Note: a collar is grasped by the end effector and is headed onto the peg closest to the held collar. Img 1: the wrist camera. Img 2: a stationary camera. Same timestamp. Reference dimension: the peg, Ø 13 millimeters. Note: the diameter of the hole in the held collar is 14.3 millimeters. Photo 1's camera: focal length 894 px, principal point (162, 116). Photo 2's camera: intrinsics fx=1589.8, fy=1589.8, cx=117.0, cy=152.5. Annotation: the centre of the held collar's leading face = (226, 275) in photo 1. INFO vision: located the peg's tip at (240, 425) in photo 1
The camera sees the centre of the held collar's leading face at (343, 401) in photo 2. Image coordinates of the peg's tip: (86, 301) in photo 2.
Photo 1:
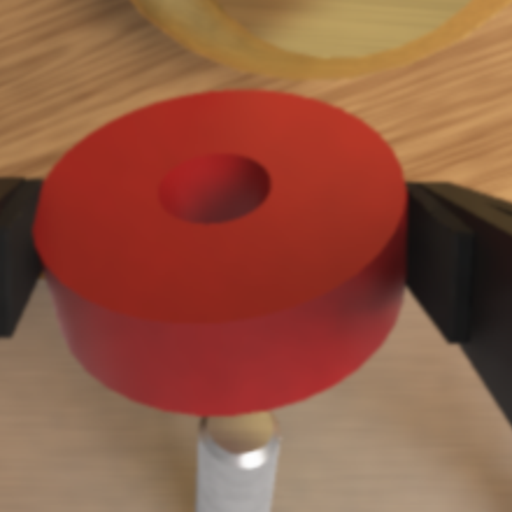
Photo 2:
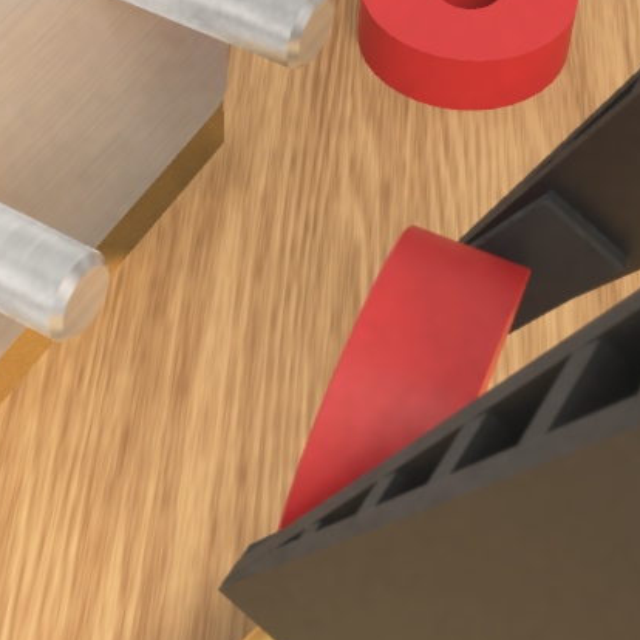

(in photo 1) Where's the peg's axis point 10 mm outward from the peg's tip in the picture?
(243, 387)
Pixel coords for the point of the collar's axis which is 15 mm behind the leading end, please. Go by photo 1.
(214, 186)
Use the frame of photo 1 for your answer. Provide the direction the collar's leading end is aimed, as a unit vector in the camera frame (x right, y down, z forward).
[0.14, 0.83, 0.53]
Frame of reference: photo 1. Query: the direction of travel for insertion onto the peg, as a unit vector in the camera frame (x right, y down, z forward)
[0.00, 0.79, 0.62]
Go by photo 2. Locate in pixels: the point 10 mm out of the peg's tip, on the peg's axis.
(149, 333)
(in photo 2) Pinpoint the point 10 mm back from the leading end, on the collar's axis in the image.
(420, 433)
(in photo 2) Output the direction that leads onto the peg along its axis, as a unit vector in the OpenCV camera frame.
[-0.82, -0.38, 0.43]
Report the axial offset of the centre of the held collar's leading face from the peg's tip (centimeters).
3.61 cm
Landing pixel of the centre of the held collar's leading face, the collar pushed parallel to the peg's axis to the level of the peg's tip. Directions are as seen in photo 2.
(101, 279)
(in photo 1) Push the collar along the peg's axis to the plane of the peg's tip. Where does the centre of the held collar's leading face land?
(217, 428)
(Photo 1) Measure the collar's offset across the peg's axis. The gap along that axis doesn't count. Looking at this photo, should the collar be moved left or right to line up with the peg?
It should be moved right.
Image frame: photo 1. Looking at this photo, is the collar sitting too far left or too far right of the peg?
It's sitting too far left.
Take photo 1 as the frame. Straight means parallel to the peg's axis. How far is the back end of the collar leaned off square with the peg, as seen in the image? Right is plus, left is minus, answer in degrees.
-9°
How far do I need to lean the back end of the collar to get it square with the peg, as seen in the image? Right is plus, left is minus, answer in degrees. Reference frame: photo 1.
9°
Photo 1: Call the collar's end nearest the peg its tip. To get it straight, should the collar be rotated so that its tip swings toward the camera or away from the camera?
Away from the camera
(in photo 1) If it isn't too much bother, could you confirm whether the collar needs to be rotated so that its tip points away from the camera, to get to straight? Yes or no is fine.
Yes
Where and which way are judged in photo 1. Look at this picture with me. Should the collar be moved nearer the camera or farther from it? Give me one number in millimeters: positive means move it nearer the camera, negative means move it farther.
-1.1 mm
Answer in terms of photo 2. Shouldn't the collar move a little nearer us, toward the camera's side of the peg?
Yes
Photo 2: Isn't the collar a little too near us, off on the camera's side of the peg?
No
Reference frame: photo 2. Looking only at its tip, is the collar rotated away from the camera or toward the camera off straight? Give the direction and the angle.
Toward the camera, 9°
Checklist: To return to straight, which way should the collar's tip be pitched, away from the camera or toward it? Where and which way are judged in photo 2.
The tip should be pitched 9° away from the camera.
